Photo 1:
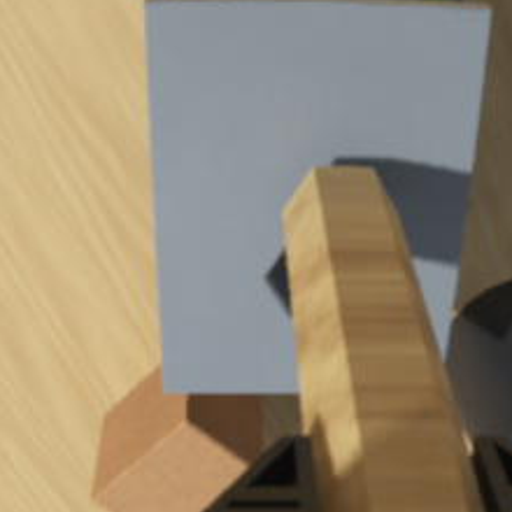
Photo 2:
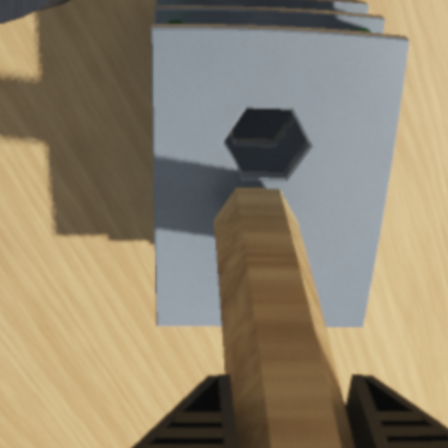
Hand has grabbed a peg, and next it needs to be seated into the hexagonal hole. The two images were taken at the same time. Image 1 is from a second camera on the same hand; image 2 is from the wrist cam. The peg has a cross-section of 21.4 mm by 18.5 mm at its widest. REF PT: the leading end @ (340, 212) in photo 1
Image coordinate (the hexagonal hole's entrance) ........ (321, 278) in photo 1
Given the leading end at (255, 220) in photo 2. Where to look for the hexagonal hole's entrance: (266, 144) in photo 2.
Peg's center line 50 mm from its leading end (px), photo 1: (373, 373)
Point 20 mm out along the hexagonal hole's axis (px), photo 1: (329, 334)
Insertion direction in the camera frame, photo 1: [0.00, -0.65, 0.76]
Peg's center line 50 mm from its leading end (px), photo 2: (276, 343)
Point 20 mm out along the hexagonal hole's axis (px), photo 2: (276, 178)
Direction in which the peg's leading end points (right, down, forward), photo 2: [0.01, -0.65, 0.76]
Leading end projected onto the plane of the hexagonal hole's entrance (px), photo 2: (253, 209)
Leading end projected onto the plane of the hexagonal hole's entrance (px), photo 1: (337, 196)

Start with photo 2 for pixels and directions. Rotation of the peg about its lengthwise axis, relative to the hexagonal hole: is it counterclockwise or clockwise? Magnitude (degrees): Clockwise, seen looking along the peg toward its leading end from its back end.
0°

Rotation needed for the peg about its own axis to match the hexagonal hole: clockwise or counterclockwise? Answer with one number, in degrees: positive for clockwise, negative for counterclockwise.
0

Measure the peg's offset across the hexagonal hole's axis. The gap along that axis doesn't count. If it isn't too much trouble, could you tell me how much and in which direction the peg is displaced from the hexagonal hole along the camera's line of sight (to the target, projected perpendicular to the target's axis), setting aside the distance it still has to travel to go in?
17.0 mm away from the camera

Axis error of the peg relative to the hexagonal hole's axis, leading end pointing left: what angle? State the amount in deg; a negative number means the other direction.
0

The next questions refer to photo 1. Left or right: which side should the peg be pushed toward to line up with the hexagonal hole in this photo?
left

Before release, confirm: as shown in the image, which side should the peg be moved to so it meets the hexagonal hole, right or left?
Left

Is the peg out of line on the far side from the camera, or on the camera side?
On the camera side, 17.5 mm.

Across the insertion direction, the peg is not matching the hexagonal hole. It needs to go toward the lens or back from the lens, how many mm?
Back from the lens, 17.5 mm.
